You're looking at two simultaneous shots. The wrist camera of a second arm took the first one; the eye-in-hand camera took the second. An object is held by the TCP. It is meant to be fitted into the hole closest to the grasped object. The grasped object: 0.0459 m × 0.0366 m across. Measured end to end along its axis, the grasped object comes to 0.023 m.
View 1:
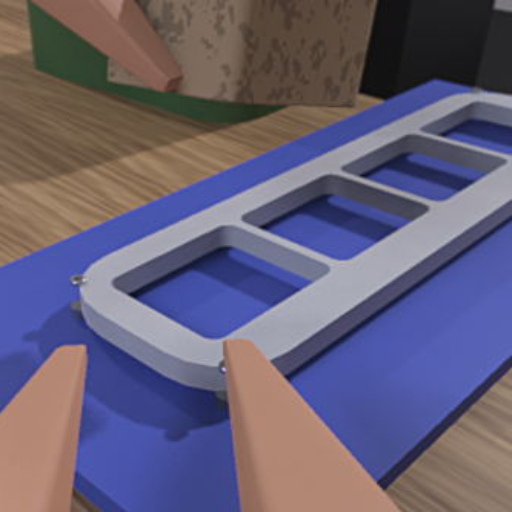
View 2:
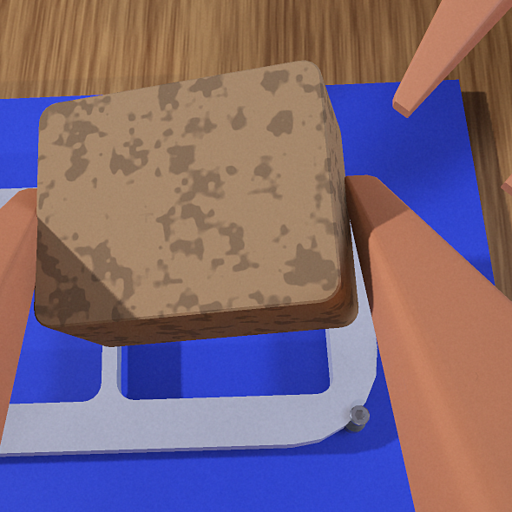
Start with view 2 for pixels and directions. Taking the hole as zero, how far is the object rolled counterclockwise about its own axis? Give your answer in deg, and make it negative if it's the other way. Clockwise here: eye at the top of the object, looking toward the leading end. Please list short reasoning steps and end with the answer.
Across its leading end, its midline runs from (96, 247) to (349, 217)
Matched to the hole, that would run from (96, 247) to (349, 217)
So it's rolled about 0°
So: 0

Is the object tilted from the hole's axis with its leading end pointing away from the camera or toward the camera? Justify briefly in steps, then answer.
Leading end at (217, 233)
20 mm back along its center line: (182, 199)
If it were straight, that would be at (214, 186)
The difference has a component of 9.3 px toward the camera
At about 6.03 px/mm, that's 9.3 / 6.03 = 1.5 mm
Its top leans asin(1.5 / 20) = 4° that way, so its leading end points away from the camera
So: away

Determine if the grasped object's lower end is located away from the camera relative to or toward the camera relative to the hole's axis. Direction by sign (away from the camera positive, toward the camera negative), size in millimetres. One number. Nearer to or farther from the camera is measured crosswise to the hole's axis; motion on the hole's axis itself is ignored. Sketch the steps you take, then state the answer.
View 2: leading end at (217, 233), hole at (222, 311)
View 1: leading end at (233, 94), hole at (221, 275)
Let g be the gap along the axis, d the offset away from view 2's camera, and s the offset to the right in view 2
s ≈ 0.0 mm
In view 2 it looks 13.6 mm out along the axis: 0.27 g + 0.96 d = 13.6
In view 1 it looks 39.8 mm out along the axis: 0.86 g - 0.32 d - 0.39 s = 39.8
Solving: g = 46.7 mm, d = 1.0 mm
So: +1.0

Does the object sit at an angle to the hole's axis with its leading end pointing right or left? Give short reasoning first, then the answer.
Leading end at (217, 233)
20 mm back along its center line: (182, 199)
If it were straight, that would be at (214, 186)
The difference has a component of 33.1 px left
At about 6.6 px/mm, that's 33.1 / 6.6 = 5.0 mm
Its top leans asin(5.0 / 20) = 14° that way, so its leading end points right
So: right
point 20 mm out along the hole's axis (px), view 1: (224, 204)
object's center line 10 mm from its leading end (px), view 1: (240, 45)
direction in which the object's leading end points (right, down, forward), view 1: [-0.11, 0.91, 0.41]
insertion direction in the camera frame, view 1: [0.01, 0.79, 0.61]
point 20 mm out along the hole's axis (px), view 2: (220, 285)
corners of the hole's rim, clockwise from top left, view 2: (119, 236), (320, 229), (334, 393), (116, 400)
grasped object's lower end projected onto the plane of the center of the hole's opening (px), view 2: (222, 306)
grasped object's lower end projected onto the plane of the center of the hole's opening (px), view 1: (225, 277)
